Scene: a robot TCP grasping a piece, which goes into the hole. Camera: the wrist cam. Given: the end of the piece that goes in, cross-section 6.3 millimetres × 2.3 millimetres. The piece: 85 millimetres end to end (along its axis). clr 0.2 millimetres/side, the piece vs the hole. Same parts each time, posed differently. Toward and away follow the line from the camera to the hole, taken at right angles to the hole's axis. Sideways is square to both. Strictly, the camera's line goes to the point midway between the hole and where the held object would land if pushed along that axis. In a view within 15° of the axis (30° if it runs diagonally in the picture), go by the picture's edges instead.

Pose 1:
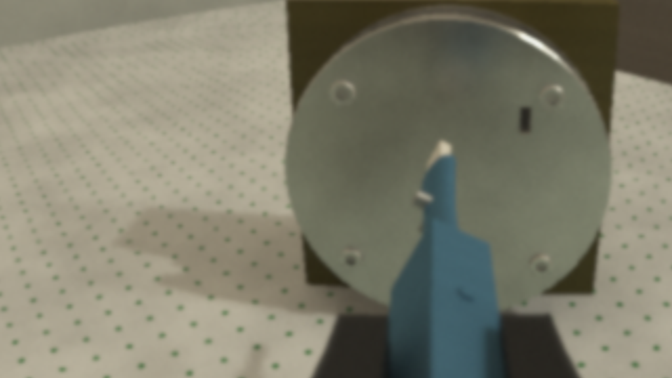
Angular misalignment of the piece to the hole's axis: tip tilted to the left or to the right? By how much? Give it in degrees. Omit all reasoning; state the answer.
Left, 4°

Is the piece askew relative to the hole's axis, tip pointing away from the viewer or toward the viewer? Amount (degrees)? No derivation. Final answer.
Toward, 1°

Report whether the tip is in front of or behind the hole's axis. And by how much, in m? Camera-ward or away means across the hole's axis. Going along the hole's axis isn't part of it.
0.000 m

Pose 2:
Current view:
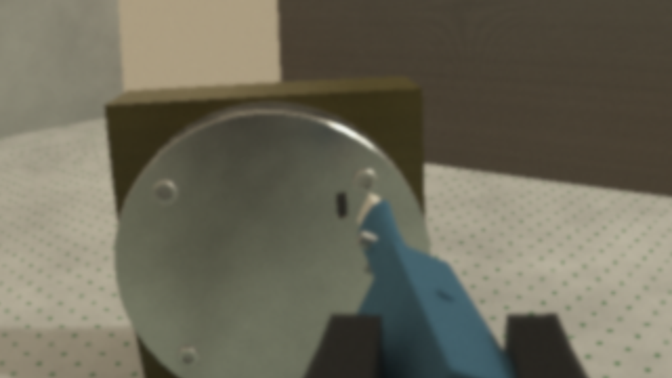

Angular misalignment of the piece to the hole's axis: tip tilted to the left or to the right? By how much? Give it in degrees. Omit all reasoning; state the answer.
0°

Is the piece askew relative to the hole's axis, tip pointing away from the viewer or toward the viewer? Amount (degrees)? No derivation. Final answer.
0°

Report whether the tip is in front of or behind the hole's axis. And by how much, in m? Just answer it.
In front, 0.006 m

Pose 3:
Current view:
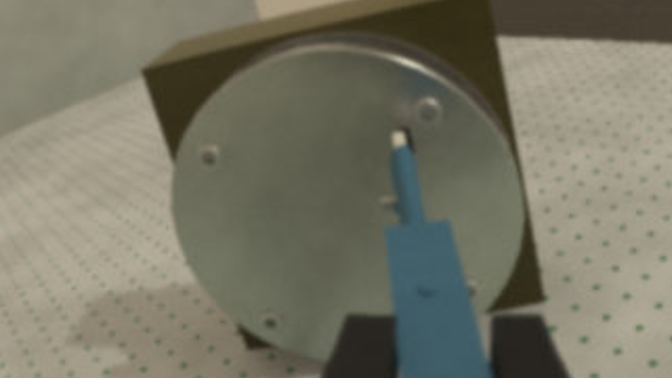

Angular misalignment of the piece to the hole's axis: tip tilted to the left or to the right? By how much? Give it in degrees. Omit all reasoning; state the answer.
Left, 7°

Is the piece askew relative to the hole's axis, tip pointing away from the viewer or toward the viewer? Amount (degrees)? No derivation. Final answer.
Toward, 1°

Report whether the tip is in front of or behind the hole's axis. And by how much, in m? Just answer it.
In front, 0.001 m

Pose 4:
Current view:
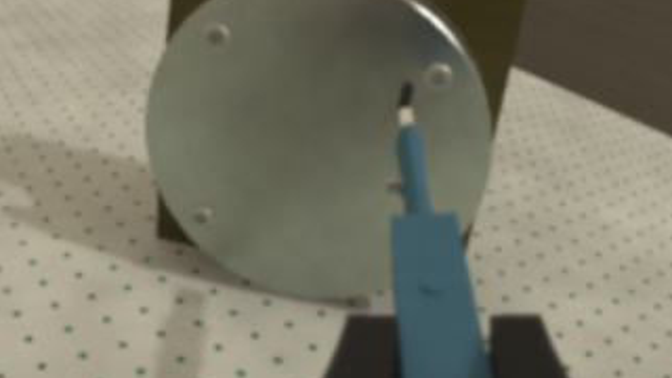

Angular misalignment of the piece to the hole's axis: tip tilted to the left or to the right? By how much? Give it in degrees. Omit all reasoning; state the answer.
Left, 6°

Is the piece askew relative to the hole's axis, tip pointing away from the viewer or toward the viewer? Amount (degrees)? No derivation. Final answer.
Toward, 6°

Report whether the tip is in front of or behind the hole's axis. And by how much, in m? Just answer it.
Behind, 0.001 m

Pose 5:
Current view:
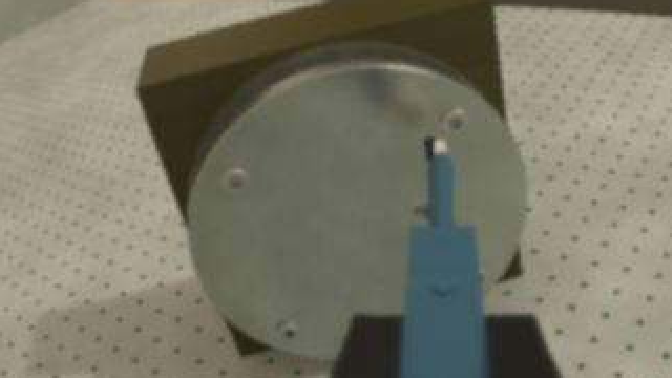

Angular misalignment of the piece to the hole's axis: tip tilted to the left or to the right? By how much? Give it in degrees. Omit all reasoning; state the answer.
Right, 12°

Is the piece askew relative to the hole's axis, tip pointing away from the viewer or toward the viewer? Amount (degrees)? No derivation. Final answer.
Away, 13°

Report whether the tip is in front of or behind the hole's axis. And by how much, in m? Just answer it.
In front, 0.005 m

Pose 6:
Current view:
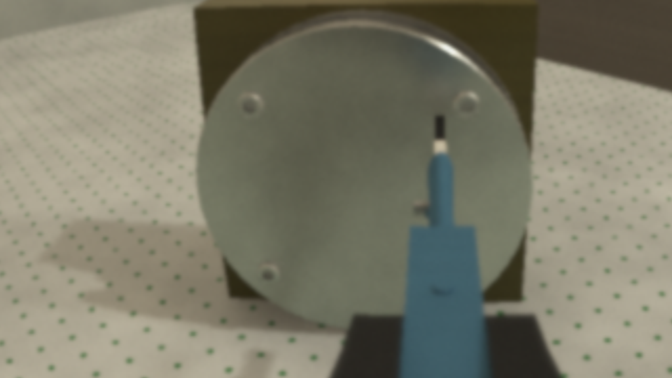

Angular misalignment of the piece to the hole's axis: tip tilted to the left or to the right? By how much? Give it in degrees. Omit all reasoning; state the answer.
0°

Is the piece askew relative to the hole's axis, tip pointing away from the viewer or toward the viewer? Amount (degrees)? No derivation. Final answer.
0°

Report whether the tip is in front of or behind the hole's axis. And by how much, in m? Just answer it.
0.000 m

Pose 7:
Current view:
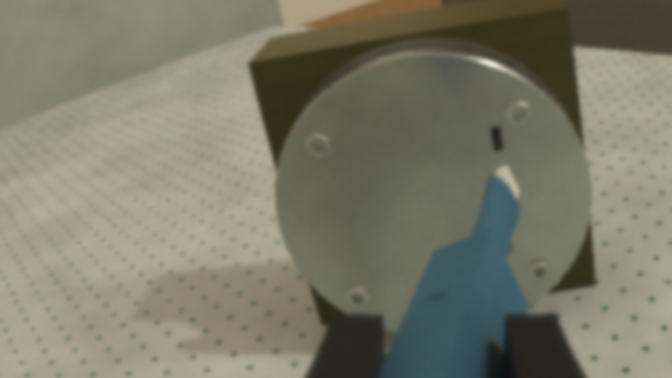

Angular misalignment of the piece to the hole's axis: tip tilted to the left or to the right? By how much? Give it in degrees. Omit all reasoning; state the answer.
Right, 10°

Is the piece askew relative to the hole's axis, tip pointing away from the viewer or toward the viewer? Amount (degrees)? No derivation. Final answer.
Away, 7°

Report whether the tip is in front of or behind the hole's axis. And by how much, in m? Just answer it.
In front, 0.001 m

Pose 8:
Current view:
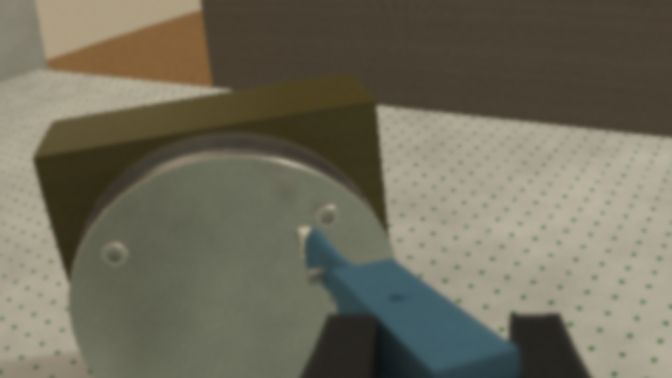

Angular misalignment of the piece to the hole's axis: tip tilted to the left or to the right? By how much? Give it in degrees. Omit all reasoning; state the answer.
Left, 7°

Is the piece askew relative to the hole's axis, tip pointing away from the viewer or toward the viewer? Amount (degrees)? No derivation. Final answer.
Away, 12°

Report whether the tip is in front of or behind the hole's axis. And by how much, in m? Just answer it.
In front, 0.007 m
